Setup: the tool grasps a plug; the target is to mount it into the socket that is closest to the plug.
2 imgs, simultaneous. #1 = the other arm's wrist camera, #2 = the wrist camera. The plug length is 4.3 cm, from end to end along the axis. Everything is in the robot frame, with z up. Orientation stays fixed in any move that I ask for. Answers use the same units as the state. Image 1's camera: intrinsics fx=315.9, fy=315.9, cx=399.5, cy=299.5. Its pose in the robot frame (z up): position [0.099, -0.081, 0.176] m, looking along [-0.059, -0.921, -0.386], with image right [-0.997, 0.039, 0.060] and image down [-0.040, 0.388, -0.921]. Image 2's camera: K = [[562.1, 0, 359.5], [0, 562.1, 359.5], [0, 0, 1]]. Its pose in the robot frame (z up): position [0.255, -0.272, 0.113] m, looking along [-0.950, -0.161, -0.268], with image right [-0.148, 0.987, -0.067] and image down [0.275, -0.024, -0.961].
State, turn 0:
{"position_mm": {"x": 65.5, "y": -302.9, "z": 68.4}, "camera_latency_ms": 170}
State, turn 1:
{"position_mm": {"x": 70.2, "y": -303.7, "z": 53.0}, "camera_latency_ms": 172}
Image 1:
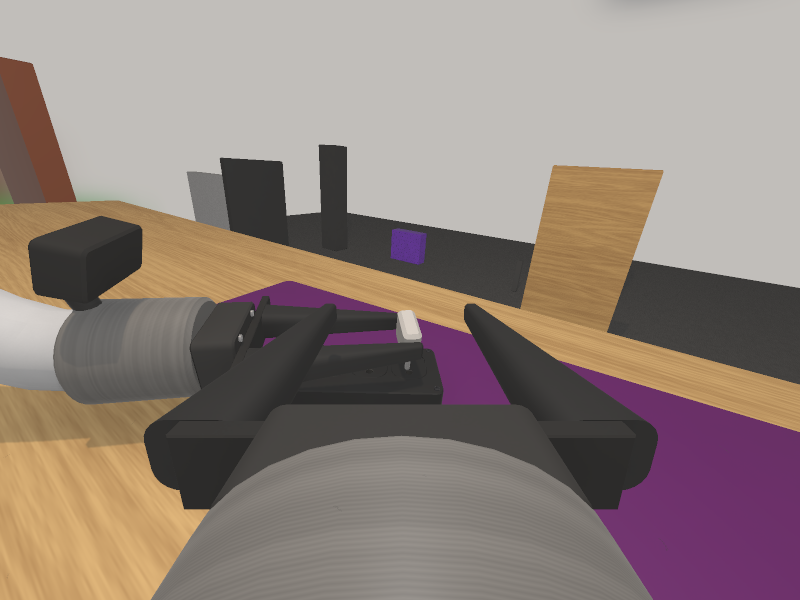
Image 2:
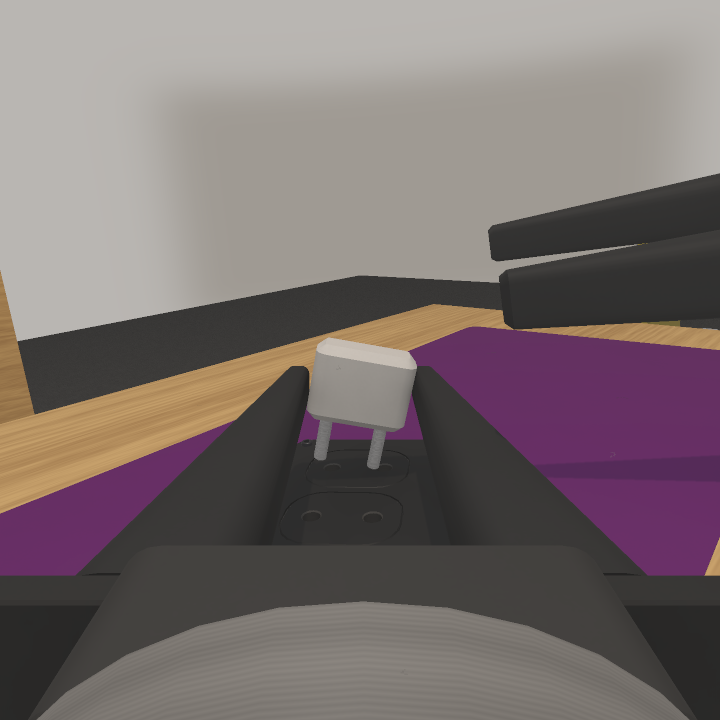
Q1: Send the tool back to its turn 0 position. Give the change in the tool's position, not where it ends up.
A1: {"x": -4.7, "y": 0.8, "z": 15.4}
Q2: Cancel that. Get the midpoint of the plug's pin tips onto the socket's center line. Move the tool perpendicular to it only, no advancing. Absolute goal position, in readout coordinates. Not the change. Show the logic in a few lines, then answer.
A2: Now at {"x": 70.2, "y": -303.7, "z": 53.0}
Move by {"x": -3.2, "y": 3.5, "z": 0.0}
x: 70.2 - 3.2 = 67.0
y: -303.7 + 3.5 = -300.2
z: 53.0 + 0.0 = 53.0
=> {"x": 67.0, "y": -300.2, "z": 53.0}
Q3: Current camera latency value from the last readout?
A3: 172 ms
